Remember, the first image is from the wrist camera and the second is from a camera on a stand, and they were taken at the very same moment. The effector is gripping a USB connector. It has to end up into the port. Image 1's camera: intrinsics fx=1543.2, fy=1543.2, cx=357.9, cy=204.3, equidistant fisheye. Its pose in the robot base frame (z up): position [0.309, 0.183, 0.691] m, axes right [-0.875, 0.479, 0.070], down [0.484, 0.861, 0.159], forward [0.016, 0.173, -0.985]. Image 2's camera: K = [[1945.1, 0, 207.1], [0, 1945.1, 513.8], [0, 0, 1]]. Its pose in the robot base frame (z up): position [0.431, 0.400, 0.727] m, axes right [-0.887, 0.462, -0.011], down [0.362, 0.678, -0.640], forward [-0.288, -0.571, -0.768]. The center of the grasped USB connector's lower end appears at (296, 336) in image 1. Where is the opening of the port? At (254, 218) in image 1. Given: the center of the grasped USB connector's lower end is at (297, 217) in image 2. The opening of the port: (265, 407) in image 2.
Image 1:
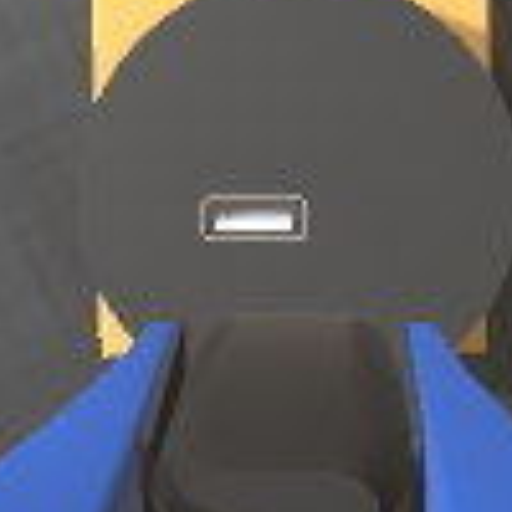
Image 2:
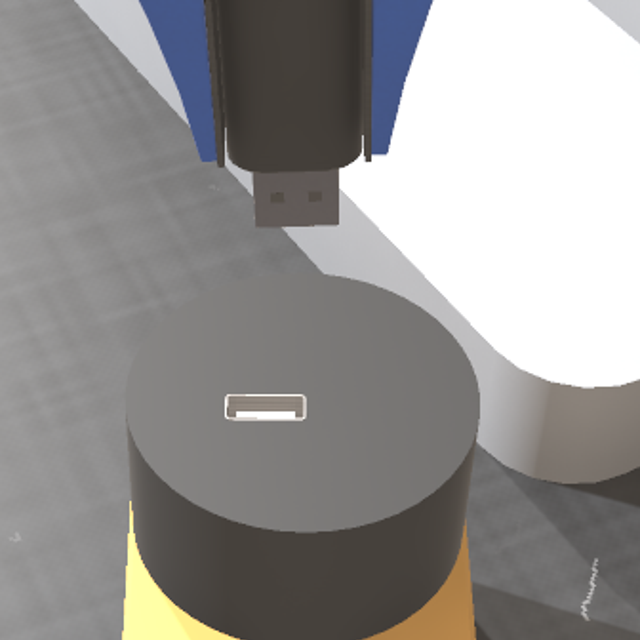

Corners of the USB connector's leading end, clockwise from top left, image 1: (236, 315), (355, 314), (355, 358), (237, 358)
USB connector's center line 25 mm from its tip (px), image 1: (289, 405)
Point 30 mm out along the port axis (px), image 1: (255, 264)
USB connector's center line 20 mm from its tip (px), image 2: (293, 104)
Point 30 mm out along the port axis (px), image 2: (267, 271)
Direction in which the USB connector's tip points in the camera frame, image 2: [0.06, 0.65, 0.76]
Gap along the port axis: 45 mm
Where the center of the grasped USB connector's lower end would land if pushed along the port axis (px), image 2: (290, 427)
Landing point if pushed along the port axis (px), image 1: (285, 252)

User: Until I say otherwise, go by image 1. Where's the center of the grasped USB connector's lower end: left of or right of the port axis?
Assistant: Right

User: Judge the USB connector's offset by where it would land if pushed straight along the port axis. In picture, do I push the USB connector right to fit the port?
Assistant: No

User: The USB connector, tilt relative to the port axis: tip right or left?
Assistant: Right

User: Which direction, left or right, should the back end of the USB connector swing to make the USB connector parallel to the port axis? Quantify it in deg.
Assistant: 3° right

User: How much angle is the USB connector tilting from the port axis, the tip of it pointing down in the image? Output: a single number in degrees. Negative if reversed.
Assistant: 1

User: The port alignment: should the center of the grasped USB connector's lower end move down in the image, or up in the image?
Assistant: Up

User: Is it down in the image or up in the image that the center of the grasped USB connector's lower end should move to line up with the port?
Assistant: Up

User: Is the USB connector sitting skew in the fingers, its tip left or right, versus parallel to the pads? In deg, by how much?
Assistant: 0°

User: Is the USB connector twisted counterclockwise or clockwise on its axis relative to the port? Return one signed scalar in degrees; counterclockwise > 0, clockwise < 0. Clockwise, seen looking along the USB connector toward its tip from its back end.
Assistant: 0
